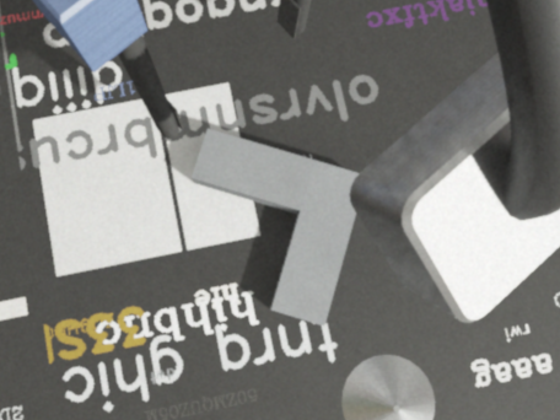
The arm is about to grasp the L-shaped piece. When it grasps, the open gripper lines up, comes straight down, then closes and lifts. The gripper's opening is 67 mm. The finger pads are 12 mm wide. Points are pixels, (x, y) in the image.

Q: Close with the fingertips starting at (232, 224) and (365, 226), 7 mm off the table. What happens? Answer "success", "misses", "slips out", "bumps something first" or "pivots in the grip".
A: success
